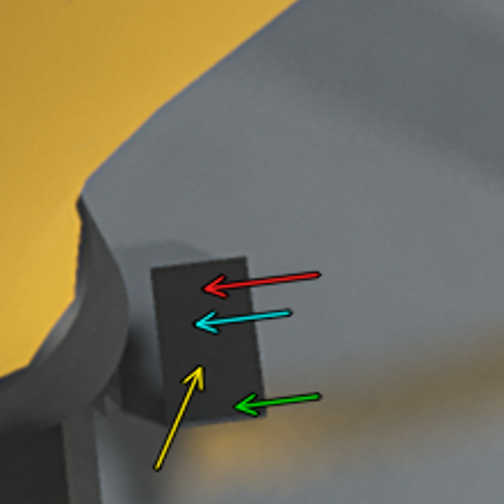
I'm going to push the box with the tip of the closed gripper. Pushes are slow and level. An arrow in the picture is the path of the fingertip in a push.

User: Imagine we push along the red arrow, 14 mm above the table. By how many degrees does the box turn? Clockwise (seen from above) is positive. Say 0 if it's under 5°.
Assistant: -31

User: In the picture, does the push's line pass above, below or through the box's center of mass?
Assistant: Above it

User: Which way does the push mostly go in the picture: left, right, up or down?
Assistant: left
